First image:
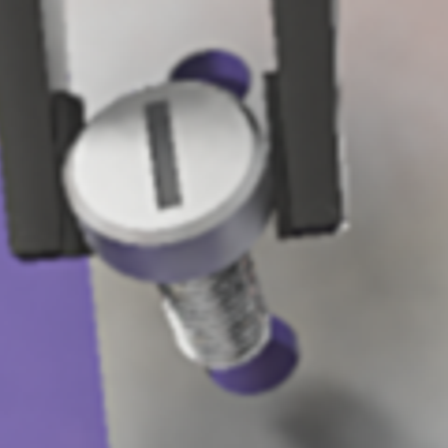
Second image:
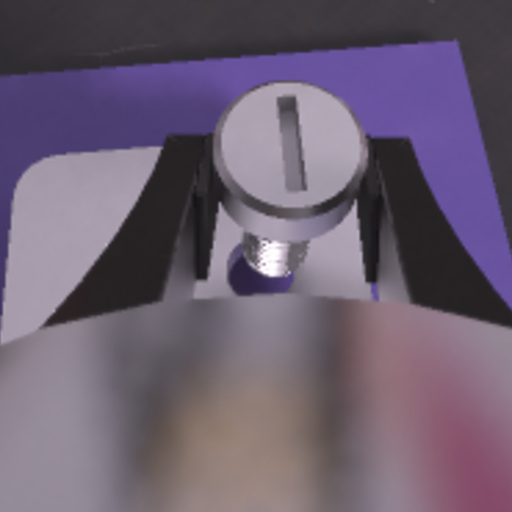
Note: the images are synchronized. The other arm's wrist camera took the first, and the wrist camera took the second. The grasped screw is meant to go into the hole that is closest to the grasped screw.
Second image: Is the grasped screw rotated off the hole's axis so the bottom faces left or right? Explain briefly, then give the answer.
Bottom at [274, 245]
30 mm back along its center line: [287, 165]
If it were straight, that would be at [273, 166]
The difference has a component of 13.7 px right
At about 6.6 px/mm, that's 13.7 / 6.6 = 2.1 mm
Its back end leans asin(2.1 / 30) = 4° that way, so its bottom points left
Answer: Left

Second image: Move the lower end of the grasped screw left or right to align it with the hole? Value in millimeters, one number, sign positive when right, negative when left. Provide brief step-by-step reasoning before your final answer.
Bottom at [274, 245], hole at [260, 269]
Gap along the axis ≈ 8.1 mm
Pushed straight in, it lands at [275, 262]
Its miss has a component of 14.6 px right
Scale that way ≈ 5.49 px/mm
Offset = 14.6 / 5.49 = 2.7 mm
Answer: -2.7

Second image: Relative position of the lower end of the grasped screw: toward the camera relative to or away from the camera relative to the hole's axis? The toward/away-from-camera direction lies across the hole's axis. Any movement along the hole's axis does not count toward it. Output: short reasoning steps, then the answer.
The second image: bottom at [274, 245], hole at [260, 269]
The first image: bottom at [224, 329], hole at [252, 353]
Let g be the gap along the axis, d the offset away from the second image's camera, and s the offset to the right in the second image
s ≈ 2.7 mm
In the second image it looks 3.8 mm out along the axis: 0.36 g + 0.93 d - 0.02 s = 3.8
In the first image it looks 3.7 mm out along the axis: 0.54 g - 0.84 d + 0.08 s = 3.7
Solving: g = 8.1 mm, d = 1.0 mm
Answer: Away

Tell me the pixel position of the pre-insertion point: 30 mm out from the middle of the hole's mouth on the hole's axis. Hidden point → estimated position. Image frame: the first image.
[224, 218]

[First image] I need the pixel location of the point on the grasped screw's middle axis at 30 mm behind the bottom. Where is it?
[176, 191]

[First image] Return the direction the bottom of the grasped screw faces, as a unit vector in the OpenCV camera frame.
[0.11, 0.62, 0.78]

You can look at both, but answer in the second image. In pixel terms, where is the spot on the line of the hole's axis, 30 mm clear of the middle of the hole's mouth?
[257, 196]

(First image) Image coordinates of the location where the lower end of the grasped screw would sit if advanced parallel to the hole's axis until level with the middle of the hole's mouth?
[232, 363]

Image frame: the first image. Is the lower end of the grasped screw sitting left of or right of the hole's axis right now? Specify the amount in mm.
Left, 2.8 mm
